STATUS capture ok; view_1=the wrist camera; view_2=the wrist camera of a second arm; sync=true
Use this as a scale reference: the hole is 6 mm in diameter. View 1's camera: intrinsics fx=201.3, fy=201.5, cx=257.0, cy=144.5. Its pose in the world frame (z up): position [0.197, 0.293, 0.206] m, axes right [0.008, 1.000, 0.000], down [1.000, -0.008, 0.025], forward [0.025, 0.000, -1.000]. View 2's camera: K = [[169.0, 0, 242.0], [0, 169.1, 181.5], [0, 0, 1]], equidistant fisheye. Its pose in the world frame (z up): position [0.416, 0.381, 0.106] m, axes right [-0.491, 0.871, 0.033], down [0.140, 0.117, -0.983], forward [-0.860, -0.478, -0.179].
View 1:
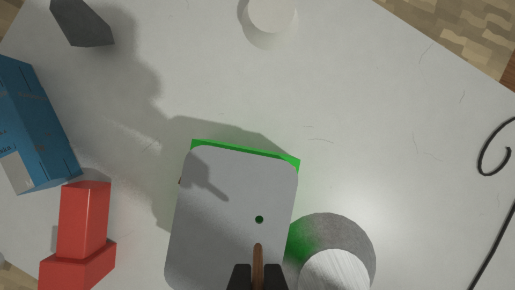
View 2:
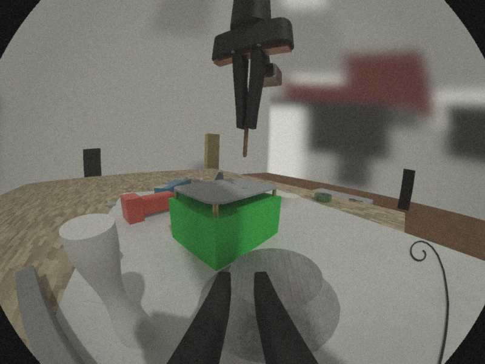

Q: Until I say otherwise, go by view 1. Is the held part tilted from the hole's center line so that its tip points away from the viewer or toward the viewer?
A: away

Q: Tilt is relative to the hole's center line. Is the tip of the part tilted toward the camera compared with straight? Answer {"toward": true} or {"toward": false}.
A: {"toward": false}
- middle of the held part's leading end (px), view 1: (257, 245)
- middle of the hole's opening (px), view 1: (259, 219)
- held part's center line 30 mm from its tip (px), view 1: (257, 281)
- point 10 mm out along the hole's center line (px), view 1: (259, 225)
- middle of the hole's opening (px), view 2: (244, 188)
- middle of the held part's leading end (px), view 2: (244, 157)
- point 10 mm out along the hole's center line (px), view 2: (244, 179)
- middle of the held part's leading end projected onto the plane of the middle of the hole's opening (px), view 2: (243, 188)
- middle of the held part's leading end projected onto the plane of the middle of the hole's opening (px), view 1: (257, 219)

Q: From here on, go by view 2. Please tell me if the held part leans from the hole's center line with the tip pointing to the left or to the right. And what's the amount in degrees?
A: left, 1.6°

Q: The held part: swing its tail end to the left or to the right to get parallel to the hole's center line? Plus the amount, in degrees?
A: left, 1.6°
